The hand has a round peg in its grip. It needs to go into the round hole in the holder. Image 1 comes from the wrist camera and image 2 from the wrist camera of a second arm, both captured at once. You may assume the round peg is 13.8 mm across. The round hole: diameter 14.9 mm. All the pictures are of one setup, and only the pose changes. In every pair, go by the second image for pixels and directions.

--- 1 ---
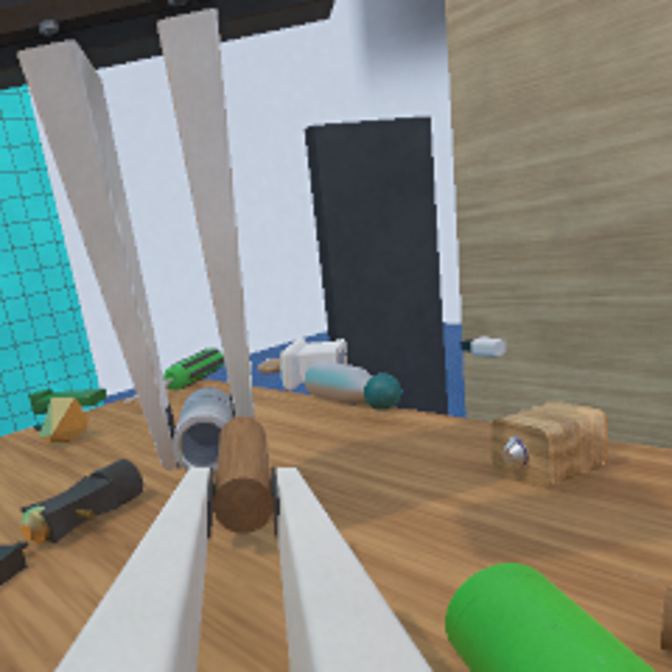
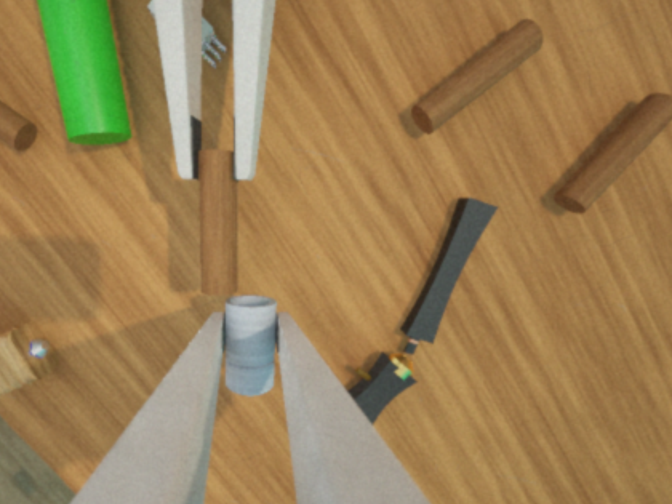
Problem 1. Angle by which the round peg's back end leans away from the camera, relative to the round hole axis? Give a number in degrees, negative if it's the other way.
0.0
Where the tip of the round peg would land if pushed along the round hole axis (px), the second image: (219, 301)
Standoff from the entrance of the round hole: 4 mm

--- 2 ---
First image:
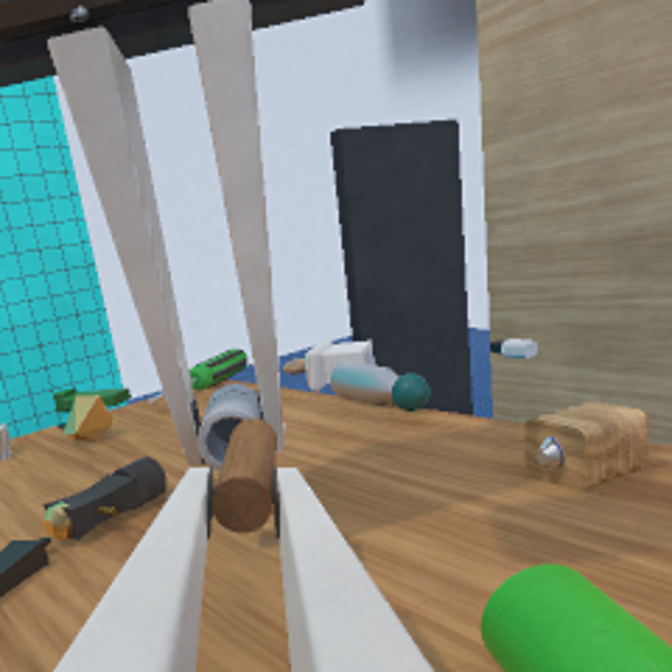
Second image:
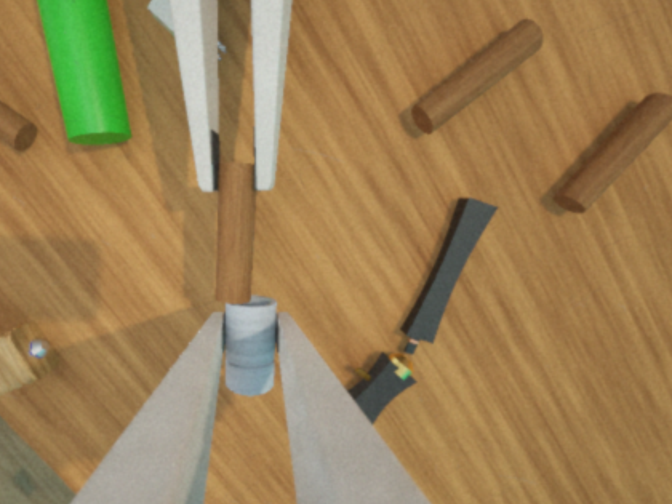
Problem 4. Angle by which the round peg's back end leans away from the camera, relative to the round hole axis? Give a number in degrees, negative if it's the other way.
-0.9
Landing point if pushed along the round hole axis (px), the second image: (233, 300)
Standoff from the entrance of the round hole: 0 mm
